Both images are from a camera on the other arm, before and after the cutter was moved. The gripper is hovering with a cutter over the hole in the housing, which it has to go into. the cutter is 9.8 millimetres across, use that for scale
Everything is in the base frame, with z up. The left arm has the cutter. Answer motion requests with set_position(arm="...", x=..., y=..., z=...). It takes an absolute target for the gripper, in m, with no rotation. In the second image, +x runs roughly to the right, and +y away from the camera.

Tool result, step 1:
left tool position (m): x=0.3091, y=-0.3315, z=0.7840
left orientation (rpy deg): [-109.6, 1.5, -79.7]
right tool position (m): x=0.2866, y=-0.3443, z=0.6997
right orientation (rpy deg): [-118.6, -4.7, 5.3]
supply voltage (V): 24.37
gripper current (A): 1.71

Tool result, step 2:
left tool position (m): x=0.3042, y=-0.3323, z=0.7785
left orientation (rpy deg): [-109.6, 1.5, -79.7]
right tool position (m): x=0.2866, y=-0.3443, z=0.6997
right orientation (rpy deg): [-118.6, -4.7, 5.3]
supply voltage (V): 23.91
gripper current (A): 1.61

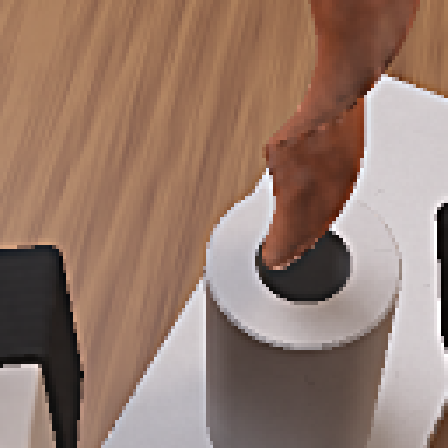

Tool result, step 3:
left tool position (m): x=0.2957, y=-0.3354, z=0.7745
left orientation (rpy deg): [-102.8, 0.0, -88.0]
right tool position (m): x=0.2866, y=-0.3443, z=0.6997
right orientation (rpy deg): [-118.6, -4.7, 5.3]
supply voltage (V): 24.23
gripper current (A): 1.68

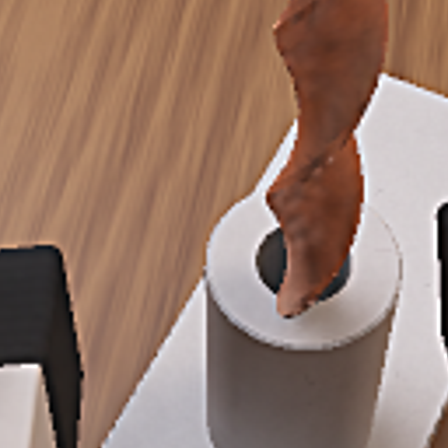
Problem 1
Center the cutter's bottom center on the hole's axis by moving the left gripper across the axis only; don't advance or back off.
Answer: set_position(arm="left", x=0.2957, y=-0.3325, z=0.7745)
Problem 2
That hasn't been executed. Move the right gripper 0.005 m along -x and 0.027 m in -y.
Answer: set_position(arm="right", x=0.2816, y=-0.3713, z=0.6997)
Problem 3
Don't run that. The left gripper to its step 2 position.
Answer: set_position(arm="left", x=0.3042, y=-0.3323, z=0.7785)
